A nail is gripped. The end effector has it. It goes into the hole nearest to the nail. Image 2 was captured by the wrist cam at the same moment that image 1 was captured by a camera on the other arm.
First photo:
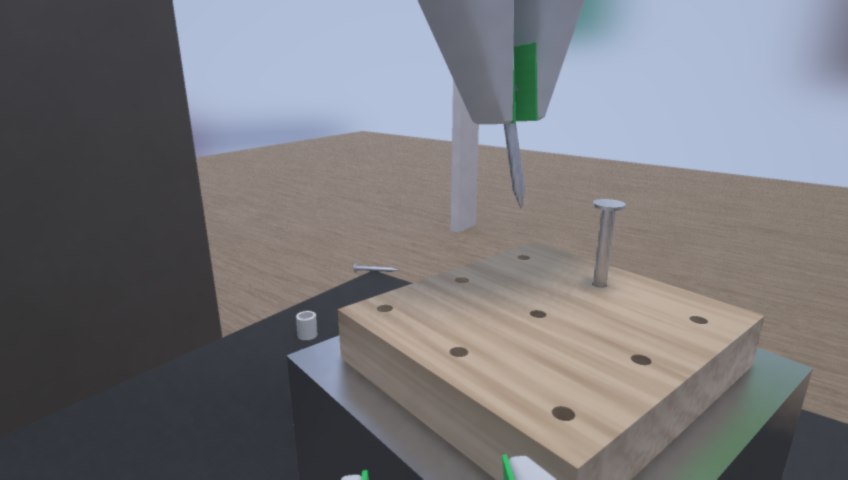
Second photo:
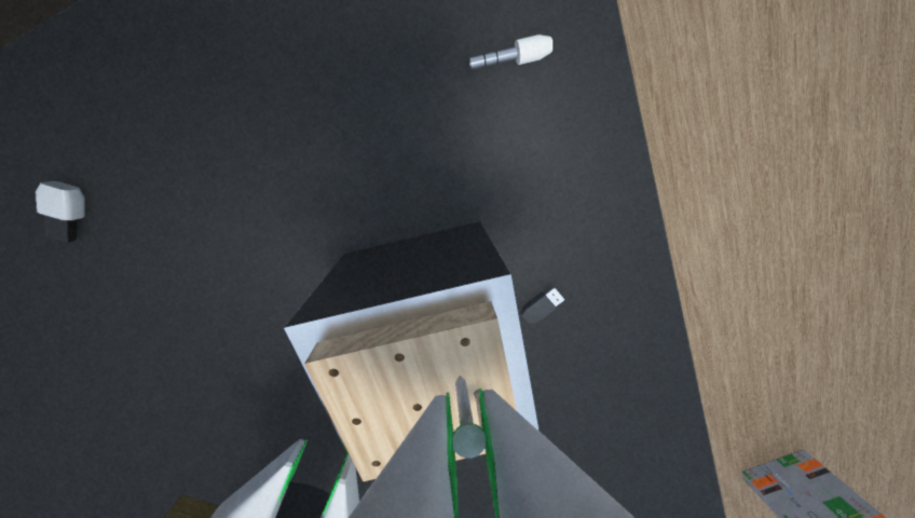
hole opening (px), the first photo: [523, 257]
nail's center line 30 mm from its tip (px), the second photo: [466, 424]

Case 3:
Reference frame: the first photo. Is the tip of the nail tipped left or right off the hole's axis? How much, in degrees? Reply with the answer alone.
right, 11°

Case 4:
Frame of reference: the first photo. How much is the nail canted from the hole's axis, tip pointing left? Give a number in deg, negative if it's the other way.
-11
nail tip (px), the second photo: [459, 376]
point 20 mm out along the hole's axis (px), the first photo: [527, 199]

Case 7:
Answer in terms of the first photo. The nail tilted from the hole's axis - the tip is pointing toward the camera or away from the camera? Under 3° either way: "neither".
toward

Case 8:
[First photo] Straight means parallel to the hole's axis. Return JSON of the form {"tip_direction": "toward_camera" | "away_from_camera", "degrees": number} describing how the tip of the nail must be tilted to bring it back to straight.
{"tip_direction": "away_from_camera", "degrees": 13}
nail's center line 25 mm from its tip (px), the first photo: [510, 128]
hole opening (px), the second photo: [465, 342]
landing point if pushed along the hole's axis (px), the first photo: [518, 261]

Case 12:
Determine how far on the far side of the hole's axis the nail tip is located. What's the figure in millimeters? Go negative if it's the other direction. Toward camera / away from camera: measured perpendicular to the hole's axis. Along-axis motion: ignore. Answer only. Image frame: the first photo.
-4

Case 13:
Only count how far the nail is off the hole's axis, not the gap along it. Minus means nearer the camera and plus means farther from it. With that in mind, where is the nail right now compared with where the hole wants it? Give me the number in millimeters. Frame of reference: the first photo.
-4 mm
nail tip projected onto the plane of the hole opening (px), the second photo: [456, 346]
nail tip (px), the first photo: [521, 208]
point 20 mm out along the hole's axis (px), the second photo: [470, 375]
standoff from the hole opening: 18 mm
